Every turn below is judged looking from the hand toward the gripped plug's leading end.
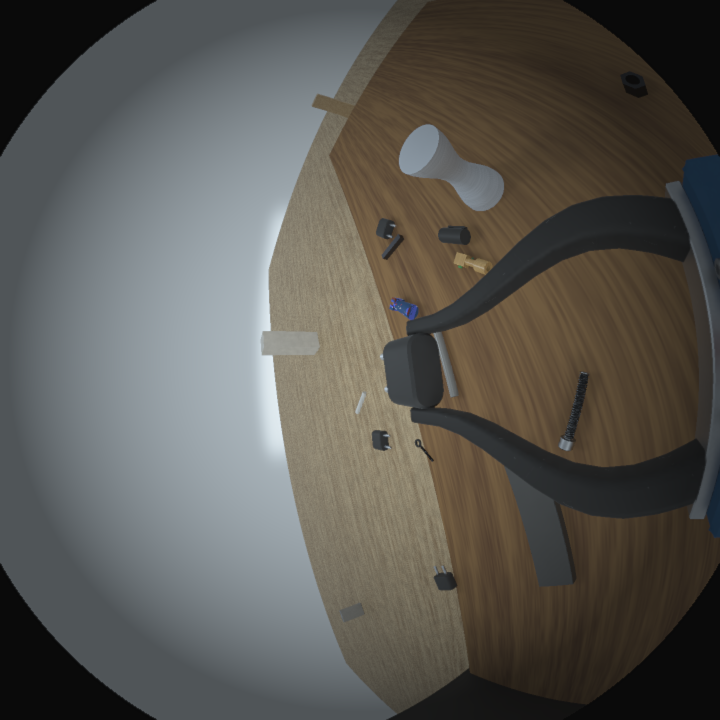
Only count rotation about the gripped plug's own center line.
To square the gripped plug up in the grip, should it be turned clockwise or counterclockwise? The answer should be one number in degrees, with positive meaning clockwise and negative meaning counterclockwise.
5
